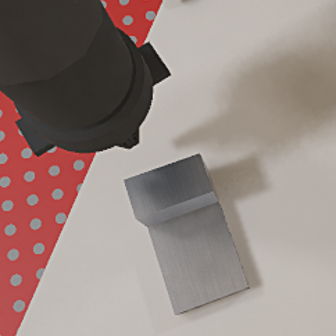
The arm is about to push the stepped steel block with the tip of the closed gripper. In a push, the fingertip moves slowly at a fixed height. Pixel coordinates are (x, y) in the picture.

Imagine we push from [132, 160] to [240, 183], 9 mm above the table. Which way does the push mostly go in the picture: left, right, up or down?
right

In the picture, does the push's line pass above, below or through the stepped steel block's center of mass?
Above it

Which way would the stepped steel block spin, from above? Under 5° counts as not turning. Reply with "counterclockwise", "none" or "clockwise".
clockwise
